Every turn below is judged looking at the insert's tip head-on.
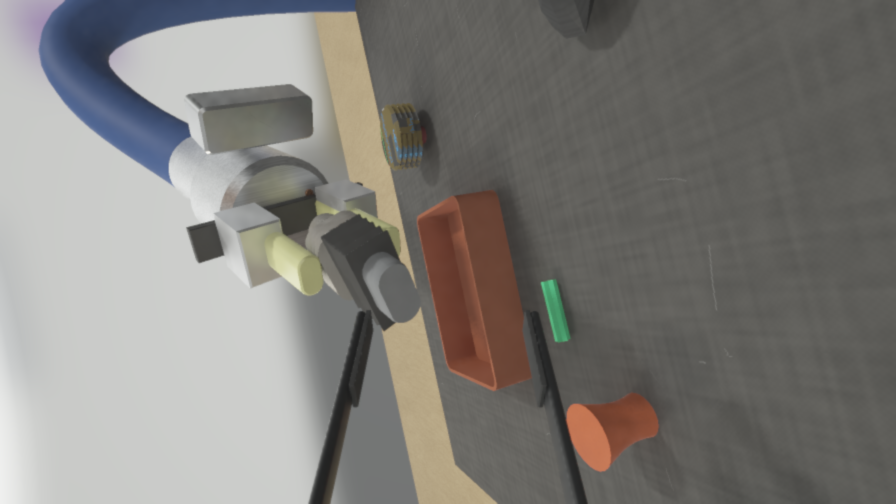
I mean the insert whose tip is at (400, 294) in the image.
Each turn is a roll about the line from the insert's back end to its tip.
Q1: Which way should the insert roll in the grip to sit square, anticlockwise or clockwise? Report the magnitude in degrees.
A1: 17° clockwise
